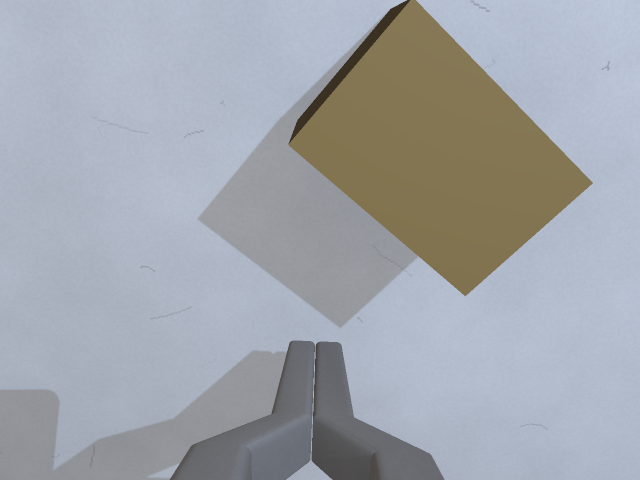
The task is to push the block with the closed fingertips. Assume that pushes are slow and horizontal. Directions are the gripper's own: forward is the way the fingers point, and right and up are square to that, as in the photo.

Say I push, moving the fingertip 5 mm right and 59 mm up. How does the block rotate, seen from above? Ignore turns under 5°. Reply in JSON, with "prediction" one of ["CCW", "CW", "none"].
{"prediction": "CW"}
